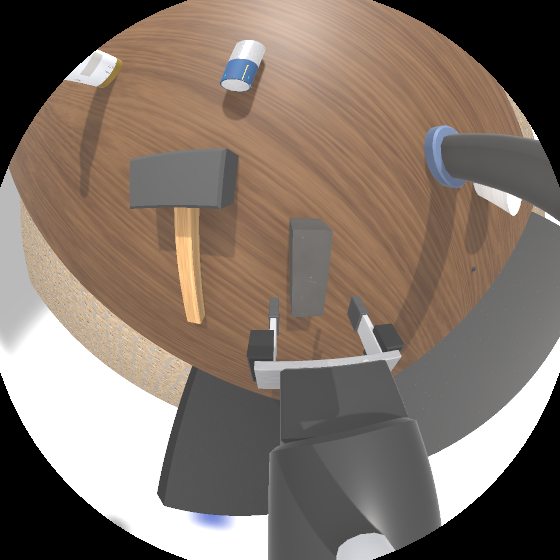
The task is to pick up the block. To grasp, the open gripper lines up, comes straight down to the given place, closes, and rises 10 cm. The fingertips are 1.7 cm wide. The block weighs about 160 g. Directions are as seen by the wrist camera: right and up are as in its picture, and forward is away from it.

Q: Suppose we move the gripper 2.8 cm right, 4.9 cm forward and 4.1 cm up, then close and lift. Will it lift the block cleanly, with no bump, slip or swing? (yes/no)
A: no

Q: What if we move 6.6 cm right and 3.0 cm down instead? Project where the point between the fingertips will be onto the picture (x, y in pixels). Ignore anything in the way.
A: (381, 334)

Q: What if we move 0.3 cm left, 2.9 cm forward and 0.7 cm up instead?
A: (306, 295)

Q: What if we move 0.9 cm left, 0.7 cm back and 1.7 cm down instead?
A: (305, 328)

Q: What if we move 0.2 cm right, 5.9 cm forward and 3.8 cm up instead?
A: (306, 266)

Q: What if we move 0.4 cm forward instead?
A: (314, 305)

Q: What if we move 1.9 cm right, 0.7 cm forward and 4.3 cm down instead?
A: (332, 350)

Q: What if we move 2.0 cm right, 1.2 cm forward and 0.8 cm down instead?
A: (334, 313)

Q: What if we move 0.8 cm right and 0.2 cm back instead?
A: (324, 306)
